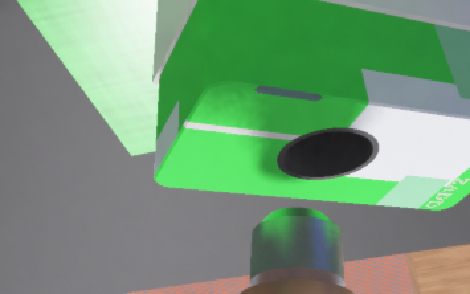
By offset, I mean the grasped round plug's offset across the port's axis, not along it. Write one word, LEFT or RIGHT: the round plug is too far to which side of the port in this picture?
LEFT

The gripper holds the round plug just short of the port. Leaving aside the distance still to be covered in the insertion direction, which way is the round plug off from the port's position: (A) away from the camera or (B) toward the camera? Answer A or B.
A

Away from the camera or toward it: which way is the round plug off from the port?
away

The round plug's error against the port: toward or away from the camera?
Away

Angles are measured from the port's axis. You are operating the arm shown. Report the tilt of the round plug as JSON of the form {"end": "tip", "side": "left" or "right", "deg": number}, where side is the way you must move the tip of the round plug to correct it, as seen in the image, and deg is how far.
{"end": "tip", "side": "left", "deg": 7}

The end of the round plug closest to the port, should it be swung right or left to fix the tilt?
It should be swung left.
